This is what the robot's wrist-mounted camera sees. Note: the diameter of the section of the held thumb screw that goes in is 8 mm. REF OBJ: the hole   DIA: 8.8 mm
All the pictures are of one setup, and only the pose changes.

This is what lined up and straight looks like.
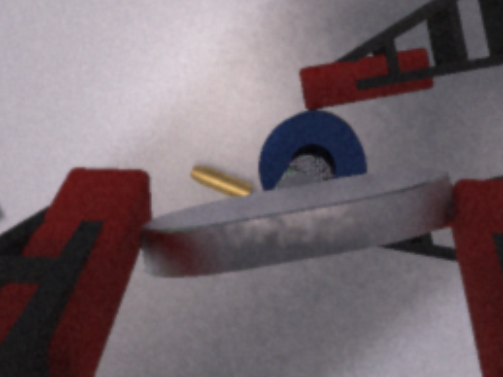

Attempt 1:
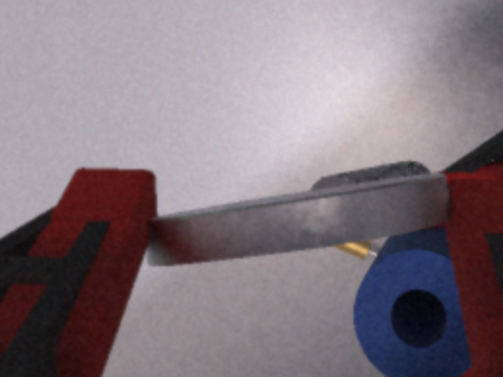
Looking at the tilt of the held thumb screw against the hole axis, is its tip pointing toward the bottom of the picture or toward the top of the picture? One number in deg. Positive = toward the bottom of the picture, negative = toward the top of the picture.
0

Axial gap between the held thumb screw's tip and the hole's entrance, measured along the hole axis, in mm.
Unclear from nearly end-on: probably 0 to 4 mm. A look from the side would settle it.

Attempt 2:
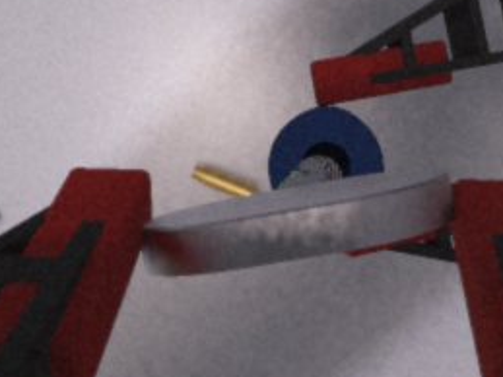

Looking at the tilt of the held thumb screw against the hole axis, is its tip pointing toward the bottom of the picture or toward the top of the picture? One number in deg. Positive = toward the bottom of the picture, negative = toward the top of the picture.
0

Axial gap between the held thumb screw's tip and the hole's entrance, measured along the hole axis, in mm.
Unclear from nearly end-on: probably 0 to 16 mm. A look from the side would settle it.

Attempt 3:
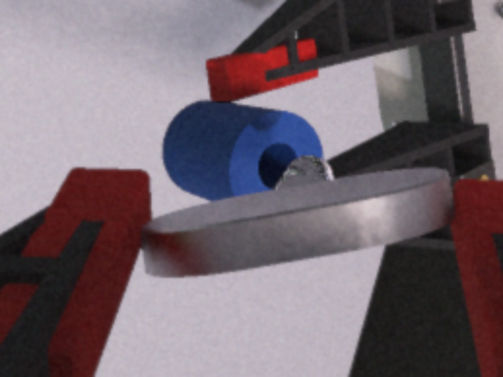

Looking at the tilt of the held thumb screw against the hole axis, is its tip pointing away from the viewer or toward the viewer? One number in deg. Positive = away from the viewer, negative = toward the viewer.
34
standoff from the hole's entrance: 21 mm

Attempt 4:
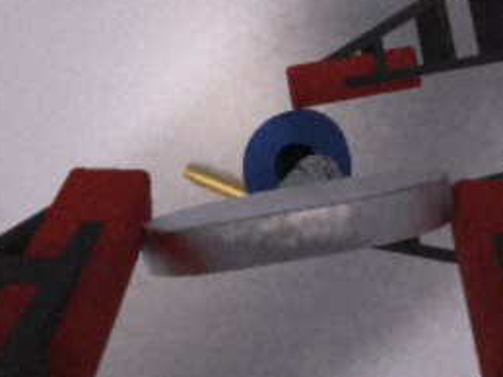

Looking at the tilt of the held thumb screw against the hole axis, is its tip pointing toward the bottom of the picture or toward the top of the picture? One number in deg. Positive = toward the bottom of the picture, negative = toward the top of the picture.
0

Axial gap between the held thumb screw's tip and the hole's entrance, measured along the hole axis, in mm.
Unclear from nearly end-on: probably 7 to 25 mm. A look from the side would settle it.

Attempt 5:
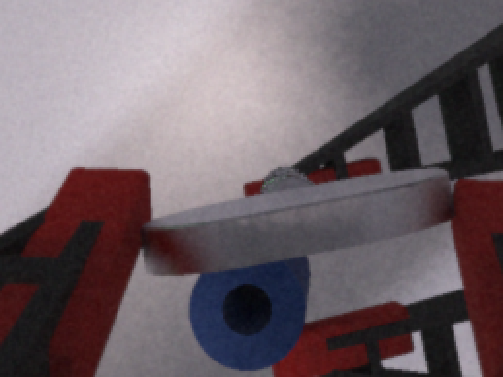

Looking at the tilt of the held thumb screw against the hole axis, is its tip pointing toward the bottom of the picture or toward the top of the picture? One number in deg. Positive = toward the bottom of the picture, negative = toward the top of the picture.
2

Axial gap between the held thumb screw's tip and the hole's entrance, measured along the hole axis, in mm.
Unclear from nearly end-on: probably 1 to 18 mm. A look from the side would settle it.

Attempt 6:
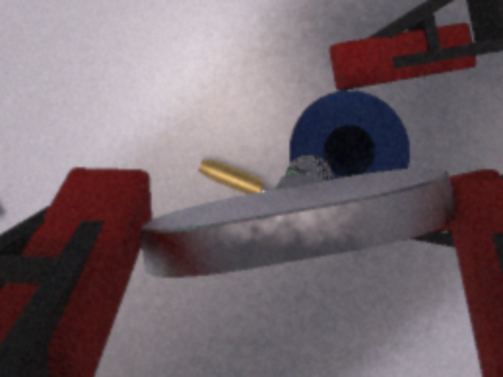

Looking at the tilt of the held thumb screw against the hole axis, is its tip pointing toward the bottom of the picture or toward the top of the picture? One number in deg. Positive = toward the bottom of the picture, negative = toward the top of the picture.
0

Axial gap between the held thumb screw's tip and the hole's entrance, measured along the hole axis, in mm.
Unclear from nearly end-on: probably 0 to 9 mm. A look from the side would settle it.

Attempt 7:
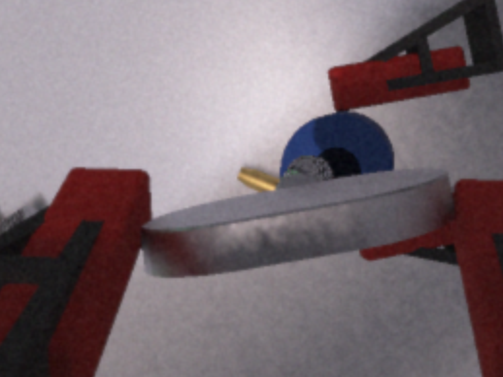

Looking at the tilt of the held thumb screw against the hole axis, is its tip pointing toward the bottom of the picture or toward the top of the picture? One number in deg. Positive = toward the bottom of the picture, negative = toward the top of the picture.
0

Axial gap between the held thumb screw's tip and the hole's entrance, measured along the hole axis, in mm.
Unclear from nearly end-on: probably 2 to 19 mm. A look from the side would settle it.
